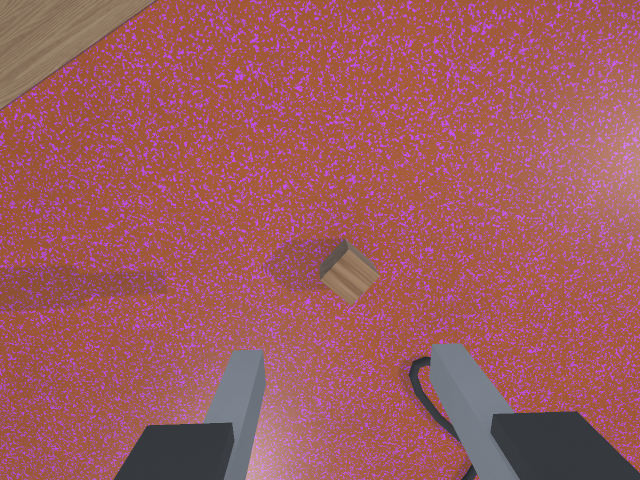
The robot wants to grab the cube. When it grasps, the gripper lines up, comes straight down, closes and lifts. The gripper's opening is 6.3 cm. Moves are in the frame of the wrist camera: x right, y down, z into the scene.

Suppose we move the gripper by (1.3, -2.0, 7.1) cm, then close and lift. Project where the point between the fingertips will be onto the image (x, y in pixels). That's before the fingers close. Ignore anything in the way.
(358, 284)

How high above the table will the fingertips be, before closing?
2.1 cm

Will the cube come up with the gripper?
Yes
